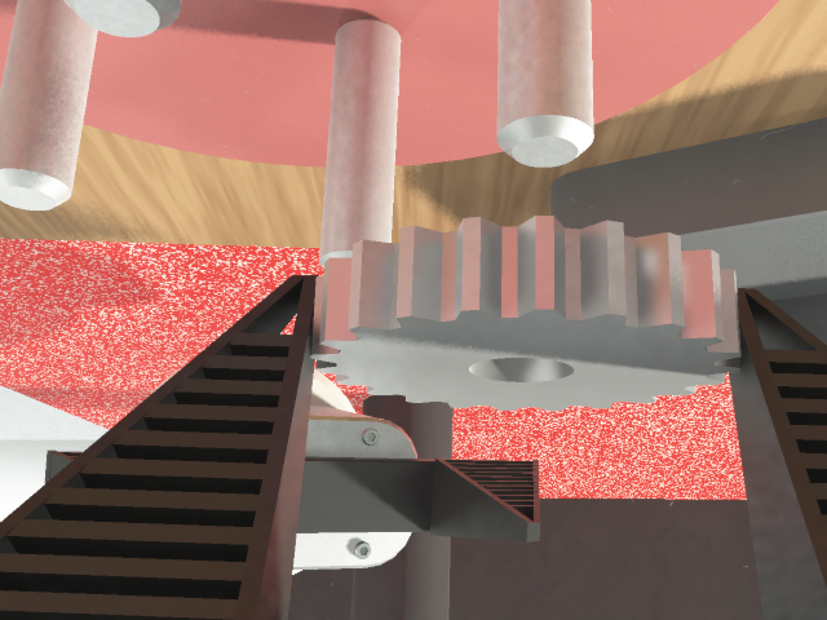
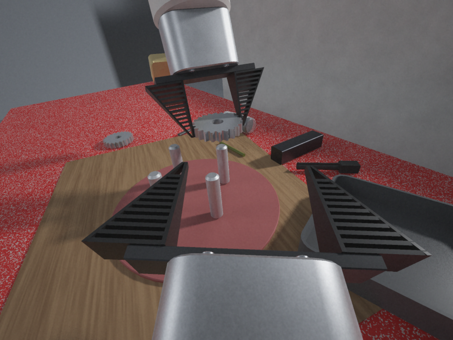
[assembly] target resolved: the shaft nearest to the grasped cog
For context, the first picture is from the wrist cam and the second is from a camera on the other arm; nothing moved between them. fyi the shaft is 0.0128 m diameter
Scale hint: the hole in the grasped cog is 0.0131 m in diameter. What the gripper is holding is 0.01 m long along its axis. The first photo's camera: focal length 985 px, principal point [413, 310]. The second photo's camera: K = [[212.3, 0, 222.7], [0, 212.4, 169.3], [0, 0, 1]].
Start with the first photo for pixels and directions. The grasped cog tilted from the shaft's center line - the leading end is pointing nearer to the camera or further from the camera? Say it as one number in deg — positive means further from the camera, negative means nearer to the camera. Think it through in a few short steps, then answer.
Leading end at [521, 293]
10 mm back along its center line: [521, 369]
If it were straight, that would be at [521, 369]
The difference has a component of 0.5 px further from the camera
At about 2.08 px/mm, that's 0.5 / 2.08 = 0.2 mm
Its back end leans asin(0.2 / 10) = 1° that way, so its leading end points nearer to the camera
So: -1
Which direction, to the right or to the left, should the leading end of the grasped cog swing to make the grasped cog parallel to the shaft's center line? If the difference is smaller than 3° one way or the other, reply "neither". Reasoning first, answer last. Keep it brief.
Leading end at [521, 293]
10 mm back along its center line: [521, 369]
If it were straight, that would be at [521, 369]
The difference has a component of 0.1 px to the left
At about 8.04 px/mm, that's 0.1 / 8.04 = 0.0 mm
Its back end leans asin(0.0 / 10) = 0° that way
So: neither
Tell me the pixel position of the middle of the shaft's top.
[545, 152]
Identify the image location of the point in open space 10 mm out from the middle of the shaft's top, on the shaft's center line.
[545, 221]
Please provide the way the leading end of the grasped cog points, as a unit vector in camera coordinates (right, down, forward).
[0.04, -0.96, 0.29]
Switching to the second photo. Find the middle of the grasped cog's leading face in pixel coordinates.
[217, 130]
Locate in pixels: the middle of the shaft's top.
[221, 145]
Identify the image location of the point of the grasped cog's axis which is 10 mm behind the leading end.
[217, 121]
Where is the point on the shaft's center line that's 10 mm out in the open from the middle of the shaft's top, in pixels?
[220, 137]
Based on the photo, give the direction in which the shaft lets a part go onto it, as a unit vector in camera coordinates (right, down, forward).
[0.08, 0.83, 0.56]
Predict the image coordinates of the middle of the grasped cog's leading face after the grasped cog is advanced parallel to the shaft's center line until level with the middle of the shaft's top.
[219, 146]
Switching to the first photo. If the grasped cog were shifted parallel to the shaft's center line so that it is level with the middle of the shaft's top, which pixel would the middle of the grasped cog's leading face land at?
[522, 156]
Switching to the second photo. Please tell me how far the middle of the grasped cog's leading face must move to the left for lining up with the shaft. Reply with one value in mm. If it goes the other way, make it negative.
-2.3
